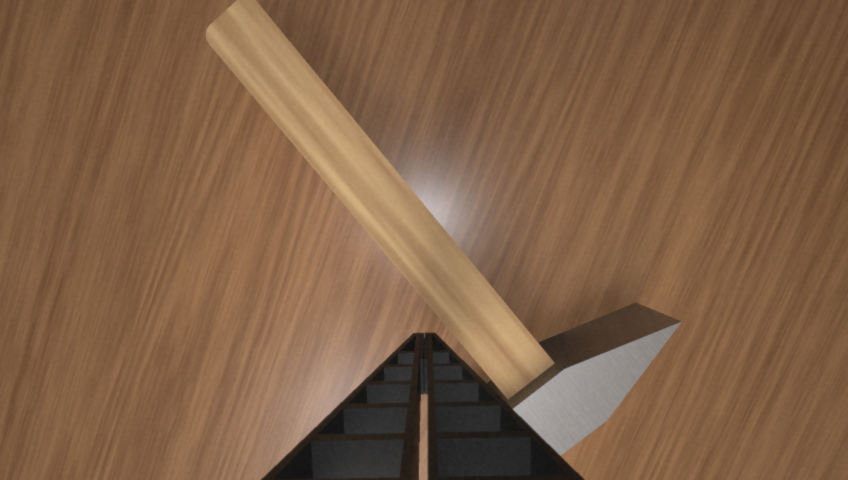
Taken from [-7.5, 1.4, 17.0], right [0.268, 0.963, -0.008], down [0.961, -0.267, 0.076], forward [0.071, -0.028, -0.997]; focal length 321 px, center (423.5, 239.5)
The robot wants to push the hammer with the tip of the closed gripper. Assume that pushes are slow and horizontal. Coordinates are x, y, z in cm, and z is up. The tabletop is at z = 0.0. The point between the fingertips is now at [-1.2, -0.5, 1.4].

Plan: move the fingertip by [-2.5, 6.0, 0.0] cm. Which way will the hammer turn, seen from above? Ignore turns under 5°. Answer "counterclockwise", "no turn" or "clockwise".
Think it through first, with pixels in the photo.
The push goes from [424, 347] to [528, 267].
In the photo, it goes mostly right.
The center of mass is at [523, 381].
The push's line passes above the center of mass.
Pushing right, above the center of mass, turns it clockwise.
Answer: clockwise
